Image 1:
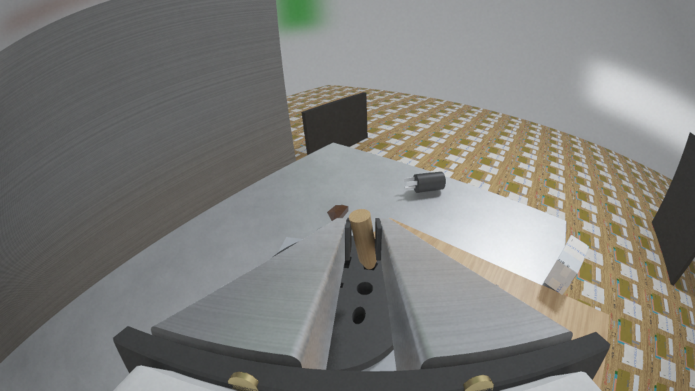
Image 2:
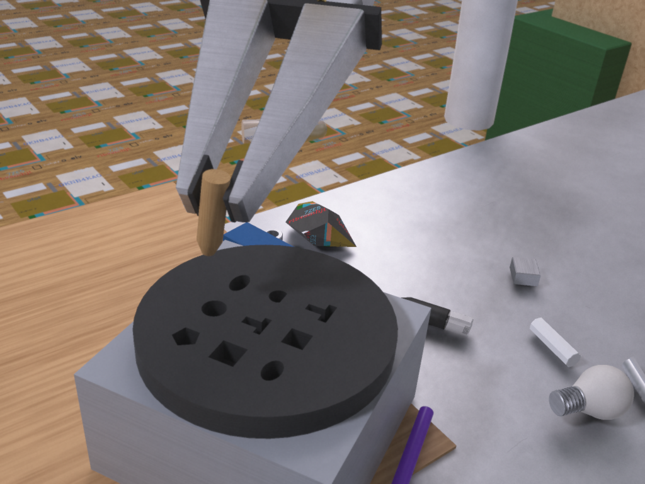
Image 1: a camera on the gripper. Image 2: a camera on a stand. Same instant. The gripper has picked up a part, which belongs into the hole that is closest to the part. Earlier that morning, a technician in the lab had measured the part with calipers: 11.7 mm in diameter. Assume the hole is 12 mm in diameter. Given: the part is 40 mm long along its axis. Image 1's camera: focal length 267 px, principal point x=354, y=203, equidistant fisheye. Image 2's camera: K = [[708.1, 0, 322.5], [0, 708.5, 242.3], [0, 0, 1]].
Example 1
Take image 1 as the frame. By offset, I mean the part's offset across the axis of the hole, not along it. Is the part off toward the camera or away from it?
toward
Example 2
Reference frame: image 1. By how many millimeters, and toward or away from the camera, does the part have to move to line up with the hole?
3.5 mm away from the camera.
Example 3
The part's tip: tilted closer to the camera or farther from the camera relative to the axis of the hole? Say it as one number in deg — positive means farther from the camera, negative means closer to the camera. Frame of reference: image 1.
-1
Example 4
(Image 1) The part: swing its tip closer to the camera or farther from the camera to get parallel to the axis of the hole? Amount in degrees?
Farther, 1°
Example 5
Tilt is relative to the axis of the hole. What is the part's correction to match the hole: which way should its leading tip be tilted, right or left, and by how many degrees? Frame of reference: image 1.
Left, 7 degrees
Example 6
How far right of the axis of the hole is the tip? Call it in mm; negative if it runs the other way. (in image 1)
3.6
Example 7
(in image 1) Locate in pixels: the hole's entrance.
x=364, y=288
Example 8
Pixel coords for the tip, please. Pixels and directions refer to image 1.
x=369, y=265
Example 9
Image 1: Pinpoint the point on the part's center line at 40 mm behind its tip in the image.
x=359, y=215
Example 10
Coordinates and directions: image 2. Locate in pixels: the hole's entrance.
x=214, y=308
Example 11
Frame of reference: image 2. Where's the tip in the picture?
x=208, y=251
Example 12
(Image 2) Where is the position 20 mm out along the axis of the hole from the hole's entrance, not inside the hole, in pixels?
x=213, y=274
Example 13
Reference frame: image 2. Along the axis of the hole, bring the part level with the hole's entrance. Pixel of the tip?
x=210, y=302
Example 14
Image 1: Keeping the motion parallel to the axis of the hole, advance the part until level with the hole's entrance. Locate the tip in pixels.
x=370, y=292
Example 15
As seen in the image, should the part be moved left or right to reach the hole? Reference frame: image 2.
Right
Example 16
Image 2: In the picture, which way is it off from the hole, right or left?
left
